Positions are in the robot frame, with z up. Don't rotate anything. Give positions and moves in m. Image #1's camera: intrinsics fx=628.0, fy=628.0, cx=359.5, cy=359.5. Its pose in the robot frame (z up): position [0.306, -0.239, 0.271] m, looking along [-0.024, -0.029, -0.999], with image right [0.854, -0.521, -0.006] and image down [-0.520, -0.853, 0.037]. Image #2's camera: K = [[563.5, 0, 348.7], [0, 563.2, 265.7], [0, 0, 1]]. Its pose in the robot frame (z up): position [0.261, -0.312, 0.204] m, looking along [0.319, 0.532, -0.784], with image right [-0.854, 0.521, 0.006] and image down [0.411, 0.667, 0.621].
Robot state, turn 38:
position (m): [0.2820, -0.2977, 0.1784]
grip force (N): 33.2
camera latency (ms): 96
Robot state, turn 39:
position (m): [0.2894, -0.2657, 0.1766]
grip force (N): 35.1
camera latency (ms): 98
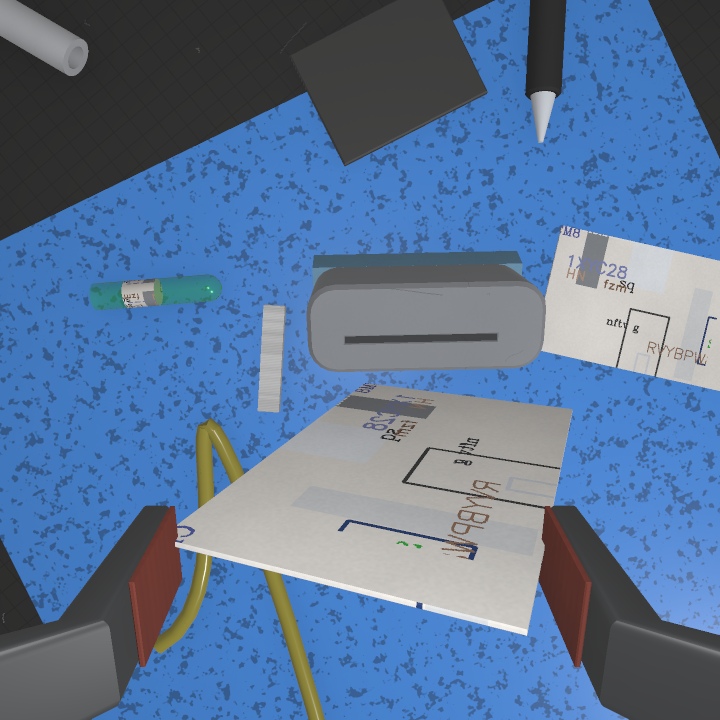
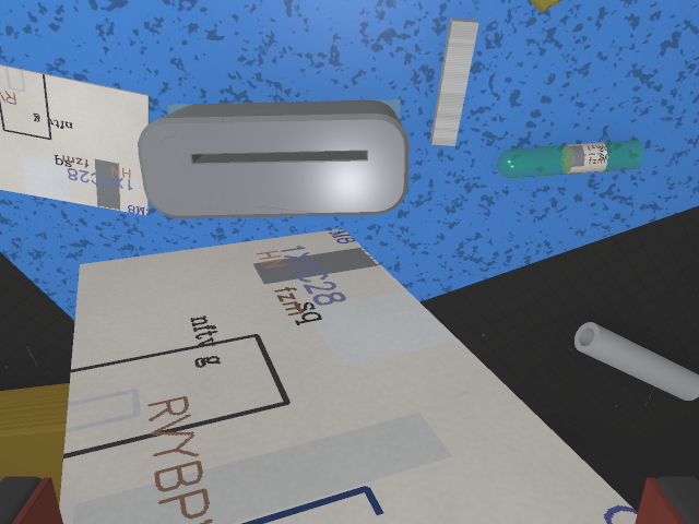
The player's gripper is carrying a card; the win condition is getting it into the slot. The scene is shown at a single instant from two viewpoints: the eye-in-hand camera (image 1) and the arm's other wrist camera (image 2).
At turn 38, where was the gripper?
[0.2820, -0.2977, 0.1784]
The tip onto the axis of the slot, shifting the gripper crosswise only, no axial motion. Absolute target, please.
[0.2836, -0.2670, 0.1755]
